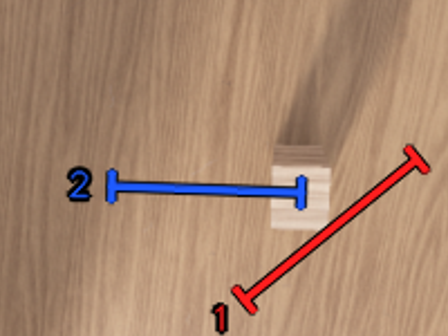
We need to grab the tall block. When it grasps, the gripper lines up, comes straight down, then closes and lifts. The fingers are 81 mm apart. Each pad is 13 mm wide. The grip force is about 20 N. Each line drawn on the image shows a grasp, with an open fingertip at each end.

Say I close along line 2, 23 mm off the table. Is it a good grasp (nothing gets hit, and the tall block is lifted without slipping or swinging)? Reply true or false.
false
